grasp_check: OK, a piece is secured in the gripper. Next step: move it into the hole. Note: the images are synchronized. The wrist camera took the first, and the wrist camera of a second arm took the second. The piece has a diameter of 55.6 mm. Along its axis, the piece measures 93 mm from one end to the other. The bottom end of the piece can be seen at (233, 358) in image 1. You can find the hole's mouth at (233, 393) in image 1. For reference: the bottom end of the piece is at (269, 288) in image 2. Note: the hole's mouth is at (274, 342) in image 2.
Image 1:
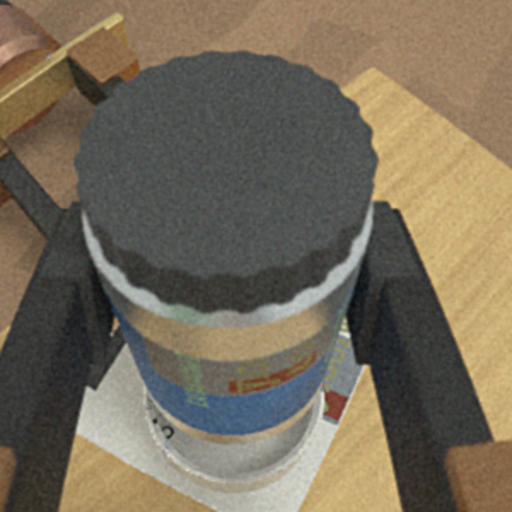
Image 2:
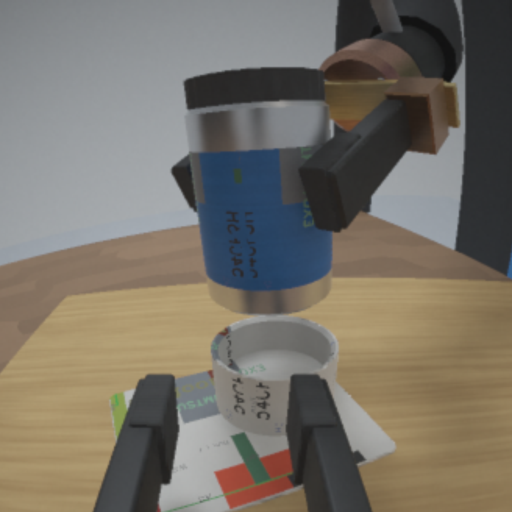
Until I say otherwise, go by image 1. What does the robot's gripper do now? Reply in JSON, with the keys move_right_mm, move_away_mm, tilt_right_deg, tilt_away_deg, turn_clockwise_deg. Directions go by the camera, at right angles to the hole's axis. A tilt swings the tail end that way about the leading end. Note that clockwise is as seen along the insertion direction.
{"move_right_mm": 0.3, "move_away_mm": -2.8, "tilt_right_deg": 1, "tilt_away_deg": -4, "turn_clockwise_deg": 0}
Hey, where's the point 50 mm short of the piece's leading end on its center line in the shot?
(230, 274)
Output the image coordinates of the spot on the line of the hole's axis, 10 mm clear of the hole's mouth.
(234, 385)
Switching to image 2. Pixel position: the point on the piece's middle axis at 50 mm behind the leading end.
(262, 179)
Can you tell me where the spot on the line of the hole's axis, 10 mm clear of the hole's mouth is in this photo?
(274, 325)
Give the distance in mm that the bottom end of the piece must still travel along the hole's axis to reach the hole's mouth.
30.2 mm
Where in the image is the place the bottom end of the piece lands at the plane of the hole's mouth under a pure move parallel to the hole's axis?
(271, 345)
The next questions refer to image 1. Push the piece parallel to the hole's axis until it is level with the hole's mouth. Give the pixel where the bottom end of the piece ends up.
(233, 385)
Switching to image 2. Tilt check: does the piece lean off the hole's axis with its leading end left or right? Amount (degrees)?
right, 1°
